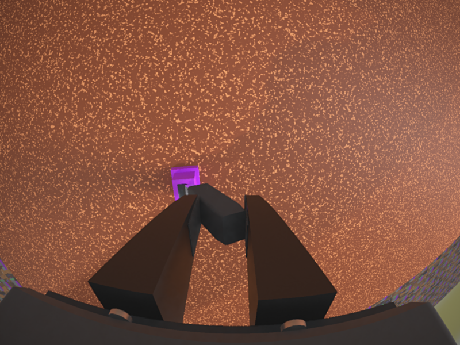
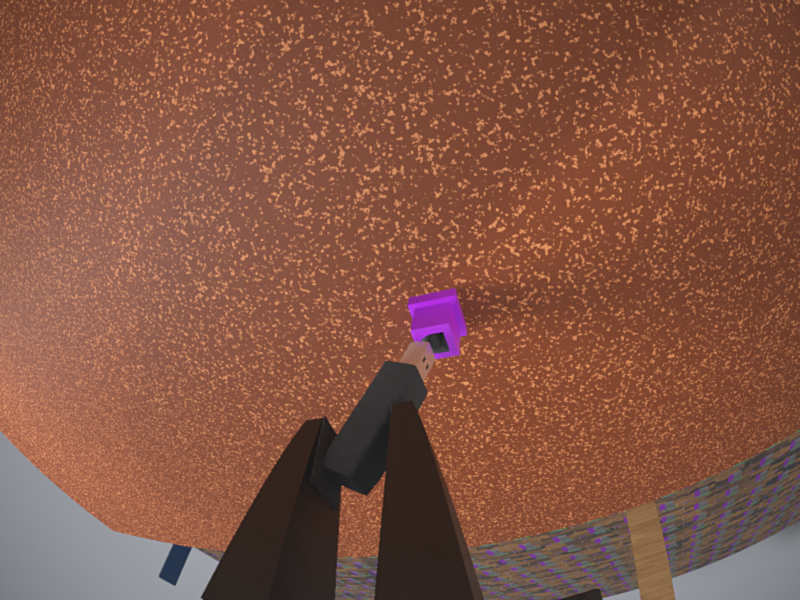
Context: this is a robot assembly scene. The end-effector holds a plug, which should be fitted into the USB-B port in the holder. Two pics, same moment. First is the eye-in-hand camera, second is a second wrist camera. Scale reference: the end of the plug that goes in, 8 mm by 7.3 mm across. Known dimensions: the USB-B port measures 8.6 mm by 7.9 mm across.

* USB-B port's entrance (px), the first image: (184, 190)
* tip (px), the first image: (191, 190)
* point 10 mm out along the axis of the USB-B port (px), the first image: (183, 198)
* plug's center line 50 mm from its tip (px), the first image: (234, 228)
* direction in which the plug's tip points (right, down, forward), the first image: [-0.48, -0.20, 0.85]
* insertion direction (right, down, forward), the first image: [-0.14, -0.33, 0.94]
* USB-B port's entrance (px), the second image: (435, 343)
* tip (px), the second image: (423, 349)
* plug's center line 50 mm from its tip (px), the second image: (345, 480)
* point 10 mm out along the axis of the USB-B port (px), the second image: (432, 364)
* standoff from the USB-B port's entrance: 1.6 mm
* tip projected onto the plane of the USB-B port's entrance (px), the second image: (423, 346)
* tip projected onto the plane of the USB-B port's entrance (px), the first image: (191, 189)
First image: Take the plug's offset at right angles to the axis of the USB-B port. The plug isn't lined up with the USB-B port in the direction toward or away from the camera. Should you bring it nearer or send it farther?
Farther
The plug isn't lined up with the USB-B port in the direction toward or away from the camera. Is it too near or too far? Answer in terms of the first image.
Too near
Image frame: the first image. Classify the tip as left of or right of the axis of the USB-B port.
right
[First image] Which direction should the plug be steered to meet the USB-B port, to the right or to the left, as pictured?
It should be steered to the left.
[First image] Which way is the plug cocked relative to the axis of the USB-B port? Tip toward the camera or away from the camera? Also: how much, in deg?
away, 9 deg
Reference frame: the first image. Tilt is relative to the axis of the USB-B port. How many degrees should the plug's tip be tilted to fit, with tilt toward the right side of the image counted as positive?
20°
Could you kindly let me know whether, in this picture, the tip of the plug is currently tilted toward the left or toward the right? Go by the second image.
The tip is tilted toward the right.
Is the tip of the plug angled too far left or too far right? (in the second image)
Too far right
